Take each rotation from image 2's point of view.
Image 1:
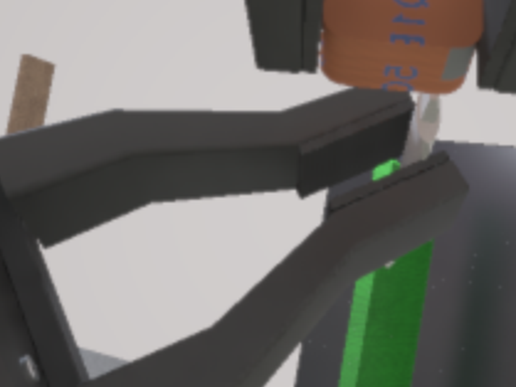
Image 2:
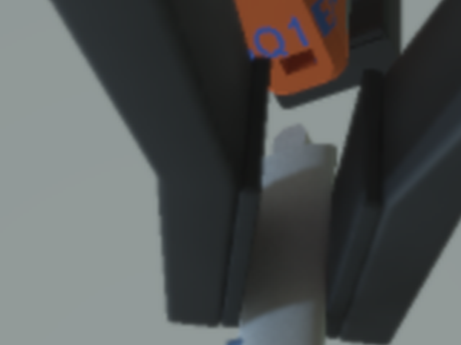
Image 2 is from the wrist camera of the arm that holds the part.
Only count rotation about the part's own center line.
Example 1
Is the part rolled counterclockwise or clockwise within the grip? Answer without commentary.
Counterclockwise
